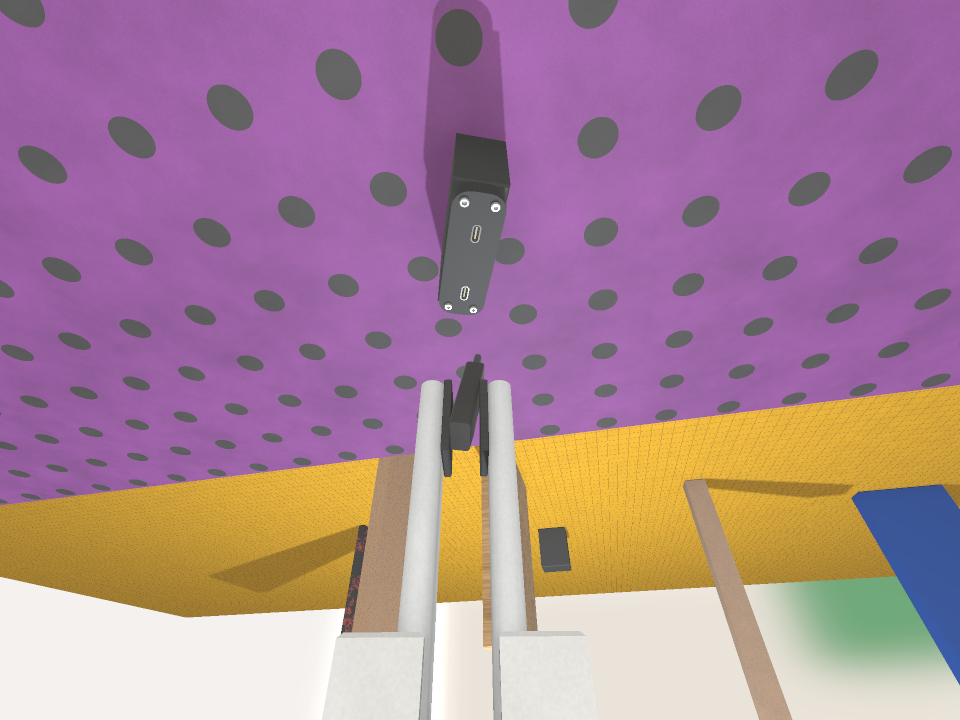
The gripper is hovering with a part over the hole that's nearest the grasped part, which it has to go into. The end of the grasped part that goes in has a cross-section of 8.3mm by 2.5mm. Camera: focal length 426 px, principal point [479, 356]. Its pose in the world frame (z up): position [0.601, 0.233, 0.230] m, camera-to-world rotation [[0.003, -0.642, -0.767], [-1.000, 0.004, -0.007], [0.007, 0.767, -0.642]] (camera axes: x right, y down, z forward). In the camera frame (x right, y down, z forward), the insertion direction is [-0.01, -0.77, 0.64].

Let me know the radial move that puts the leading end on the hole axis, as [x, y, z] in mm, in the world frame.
[-2.3, 0.4, 0.0]

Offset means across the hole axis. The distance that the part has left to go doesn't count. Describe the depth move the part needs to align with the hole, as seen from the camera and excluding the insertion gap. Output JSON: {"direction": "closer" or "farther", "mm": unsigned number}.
{"direction": "farther", "mm": 2.3}

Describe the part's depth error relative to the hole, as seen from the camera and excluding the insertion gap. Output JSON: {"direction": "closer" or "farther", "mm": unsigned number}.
{"direction": "closer", "mm": 2.3}

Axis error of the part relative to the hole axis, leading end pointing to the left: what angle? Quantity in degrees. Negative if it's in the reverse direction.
-8

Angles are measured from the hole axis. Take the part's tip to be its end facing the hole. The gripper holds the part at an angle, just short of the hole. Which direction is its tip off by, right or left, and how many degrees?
Right, 8 degrees

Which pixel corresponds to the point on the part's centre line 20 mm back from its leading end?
[469, 398]

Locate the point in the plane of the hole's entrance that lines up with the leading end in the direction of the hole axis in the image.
[476, 229]

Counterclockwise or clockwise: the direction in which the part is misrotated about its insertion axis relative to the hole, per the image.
counterclockwise

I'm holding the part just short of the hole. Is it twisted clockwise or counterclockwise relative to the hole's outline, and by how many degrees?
Counterclockwise, 9 degrees.

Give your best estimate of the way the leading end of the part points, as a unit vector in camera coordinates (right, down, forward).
[0.13, -0.52, 0.85]

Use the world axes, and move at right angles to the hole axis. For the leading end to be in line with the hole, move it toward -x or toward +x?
-x

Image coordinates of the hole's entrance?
[475, 234]

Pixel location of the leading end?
[477, 363]

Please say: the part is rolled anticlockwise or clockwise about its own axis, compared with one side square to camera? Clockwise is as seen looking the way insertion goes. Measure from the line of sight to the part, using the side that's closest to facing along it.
Anticlockwise

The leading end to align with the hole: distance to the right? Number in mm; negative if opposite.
-0.4

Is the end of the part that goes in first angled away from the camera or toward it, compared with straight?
away

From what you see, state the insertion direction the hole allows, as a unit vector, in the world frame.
[0.00, 0.00, -1.00]
